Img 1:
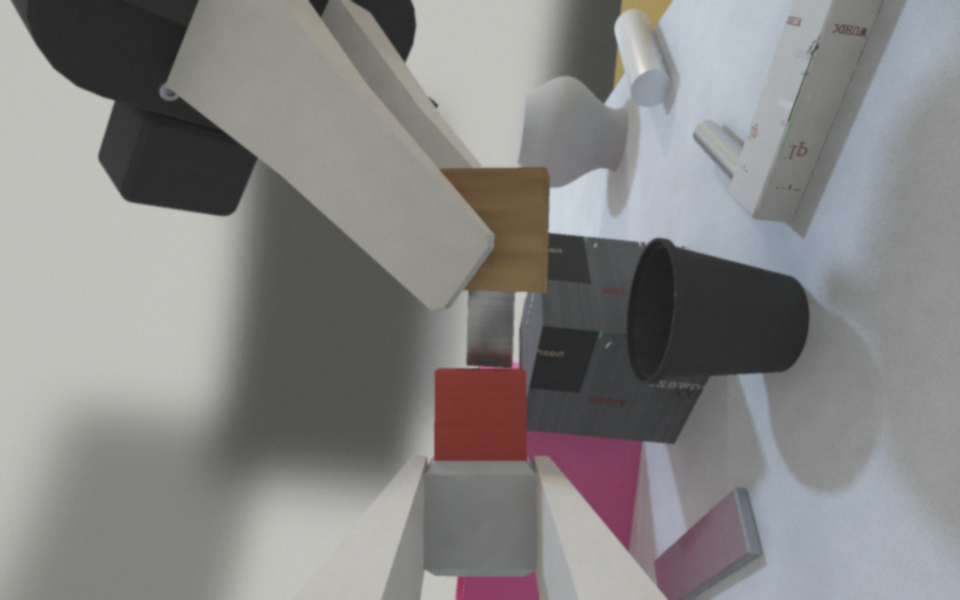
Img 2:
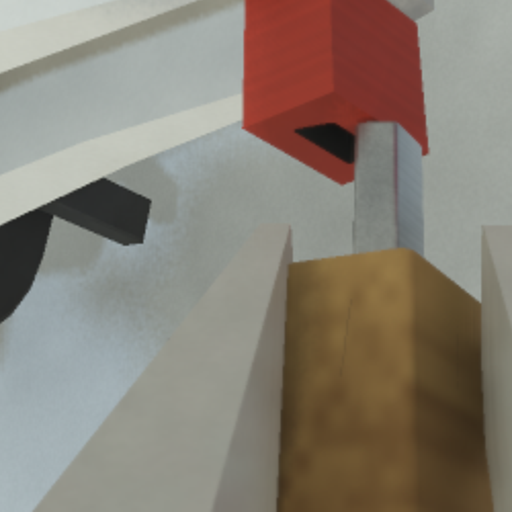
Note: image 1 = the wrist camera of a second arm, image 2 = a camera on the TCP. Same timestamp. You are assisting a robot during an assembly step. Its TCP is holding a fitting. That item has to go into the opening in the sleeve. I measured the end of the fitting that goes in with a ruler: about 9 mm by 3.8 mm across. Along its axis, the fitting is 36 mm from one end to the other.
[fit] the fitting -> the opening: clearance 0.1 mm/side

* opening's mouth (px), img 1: (480, 369)
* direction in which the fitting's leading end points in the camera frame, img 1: [-0.03, 1.00, 0.01]
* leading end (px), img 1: (490, 365)
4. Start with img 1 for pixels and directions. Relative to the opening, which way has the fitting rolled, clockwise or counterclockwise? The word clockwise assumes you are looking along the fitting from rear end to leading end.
clockwise
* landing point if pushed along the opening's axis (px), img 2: (391, 133)
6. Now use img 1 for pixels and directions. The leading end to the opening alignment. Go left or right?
left
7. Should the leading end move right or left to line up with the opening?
left
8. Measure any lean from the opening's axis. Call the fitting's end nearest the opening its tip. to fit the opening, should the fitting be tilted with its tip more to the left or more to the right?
right
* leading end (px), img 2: (391, 137)
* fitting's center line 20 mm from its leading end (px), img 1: (493, 260)
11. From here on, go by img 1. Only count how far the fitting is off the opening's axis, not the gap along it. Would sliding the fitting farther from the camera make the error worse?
Yes
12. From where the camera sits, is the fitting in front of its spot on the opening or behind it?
behind
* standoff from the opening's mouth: 0.5 mm
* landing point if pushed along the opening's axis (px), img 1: (490, 368)
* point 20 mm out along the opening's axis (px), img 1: (480, 260)
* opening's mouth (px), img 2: (337, 141)
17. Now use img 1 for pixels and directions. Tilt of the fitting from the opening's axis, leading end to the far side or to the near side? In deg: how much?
far side, 5°
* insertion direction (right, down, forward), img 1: [0.00, 1.00, -0.08]
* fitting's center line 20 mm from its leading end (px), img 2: (392, 357)
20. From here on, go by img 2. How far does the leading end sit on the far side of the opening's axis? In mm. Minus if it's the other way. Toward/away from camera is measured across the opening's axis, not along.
-1.2
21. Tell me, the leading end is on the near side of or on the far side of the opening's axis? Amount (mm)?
near side, 1.2 mm
